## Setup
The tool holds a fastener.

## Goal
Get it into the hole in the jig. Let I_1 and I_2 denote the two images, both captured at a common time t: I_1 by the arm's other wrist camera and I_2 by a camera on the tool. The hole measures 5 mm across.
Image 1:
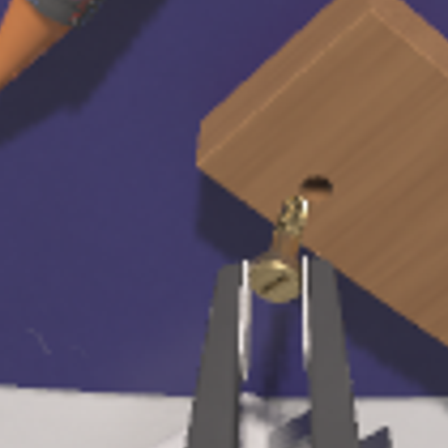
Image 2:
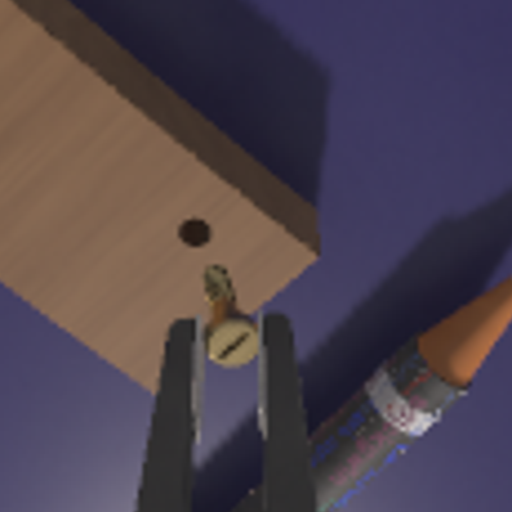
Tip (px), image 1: [296, 205]
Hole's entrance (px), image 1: [317, 188]
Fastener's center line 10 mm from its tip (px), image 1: [284, 248]
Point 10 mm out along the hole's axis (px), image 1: [317, 227]
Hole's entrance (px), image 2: [195, 232]
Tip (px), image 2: [215, 274]
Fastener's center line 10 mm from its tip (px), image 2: [225, 313]
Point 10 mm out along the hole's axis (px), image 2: [191, 271]
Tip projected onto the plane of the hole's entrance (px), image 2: [216, 246]
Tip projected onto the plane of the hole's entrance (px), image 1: [296, 176]
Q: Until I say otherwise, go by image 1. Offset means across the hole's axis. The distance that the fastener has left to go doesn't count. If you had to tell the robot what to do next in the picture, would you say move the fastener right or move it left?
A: I'd say move it right.
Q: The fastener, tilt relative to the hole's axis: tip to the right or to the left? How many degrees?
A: Right, 9.7°
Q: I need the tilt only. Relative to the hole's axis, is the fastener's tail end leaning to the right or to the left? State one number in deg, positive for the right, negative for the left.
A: -9.7
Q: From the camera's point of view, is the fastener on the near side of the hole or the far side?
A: The near side.
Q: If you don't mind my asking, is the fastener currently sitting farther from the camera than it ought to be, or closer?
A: closer
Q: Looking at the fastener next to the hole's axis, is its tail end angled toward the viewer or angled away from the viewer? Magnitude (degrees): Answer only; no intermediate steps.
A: Away, 2.3°
